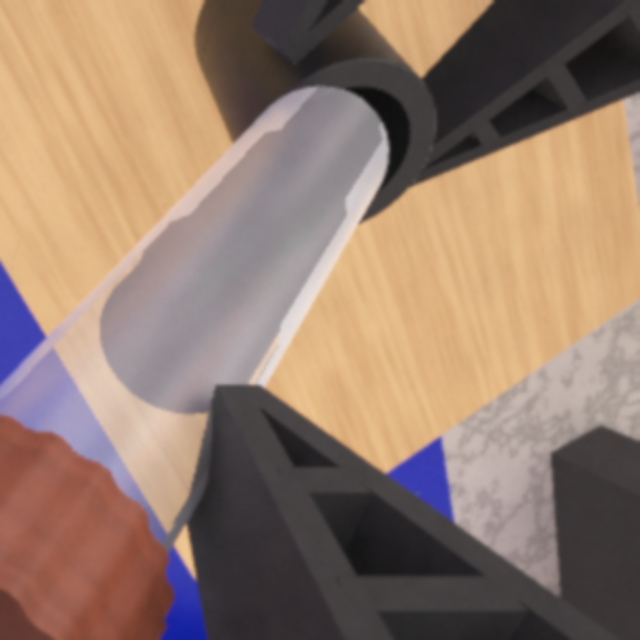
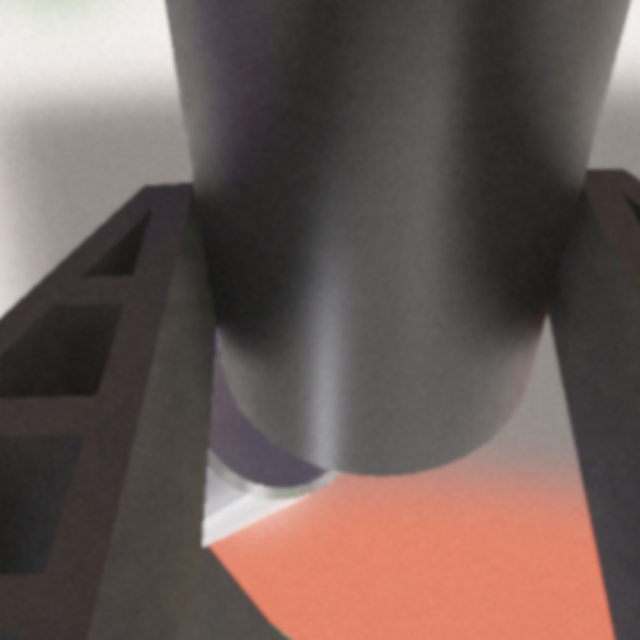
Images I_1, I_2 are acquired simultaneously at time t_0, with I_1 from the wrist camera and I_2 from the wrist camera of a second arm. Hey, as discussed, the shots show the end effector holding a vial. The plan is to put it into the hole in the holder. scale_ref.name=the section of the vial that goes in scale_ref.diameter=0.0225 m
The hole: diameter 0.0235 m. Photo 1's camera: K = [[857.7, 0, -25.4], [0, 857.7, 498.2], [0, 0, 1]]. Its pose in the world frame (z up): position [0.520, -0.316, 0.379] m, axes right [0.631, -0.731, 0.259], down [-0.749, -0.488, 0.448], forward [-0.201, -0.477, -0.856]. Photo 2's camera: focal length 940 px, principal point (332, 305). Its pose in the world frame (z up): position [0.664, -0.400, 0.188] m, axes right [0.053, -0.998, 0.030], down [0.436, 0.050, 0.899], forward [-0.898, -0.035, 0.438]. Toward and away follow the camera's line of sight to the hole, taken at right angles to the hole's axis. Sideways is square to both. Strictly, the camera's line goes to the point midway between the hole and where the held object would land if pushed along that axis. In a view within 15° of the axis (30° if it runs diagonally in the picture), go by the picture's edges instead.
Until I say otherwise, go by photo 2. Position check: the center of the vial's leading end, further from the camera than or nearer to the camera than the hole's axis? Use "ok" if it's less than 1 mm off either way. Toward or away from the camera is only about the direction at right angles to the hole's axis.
further
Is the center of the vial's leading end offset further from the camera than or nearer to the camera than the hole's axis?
further
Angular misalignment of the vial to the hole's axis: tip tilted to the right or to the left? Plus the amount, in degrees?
right, 23 deg
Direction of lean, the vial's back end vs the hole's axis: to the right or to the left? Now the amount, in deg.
left, 23 deg
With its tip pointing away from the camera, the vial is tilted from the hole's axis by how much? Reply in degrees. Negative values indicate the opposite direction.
-17
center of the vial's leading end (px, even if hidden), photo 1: (315, 157)
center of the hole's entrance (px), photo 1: (341, 153)
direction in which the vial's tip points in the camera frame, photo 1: [0.50, -0.58, 0.64]
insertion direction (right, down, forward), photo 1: [0.03, -0.72, 0.70]
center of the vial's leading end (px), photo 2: (277, 403)
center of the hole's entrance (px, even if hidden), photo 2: (376, 342)
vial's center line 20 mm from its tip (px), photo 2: (225, 442)
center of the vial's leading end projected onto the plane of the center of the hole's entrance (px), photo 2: (270, 327)
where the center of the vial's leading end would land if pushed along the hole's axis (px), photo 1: (294, 121)
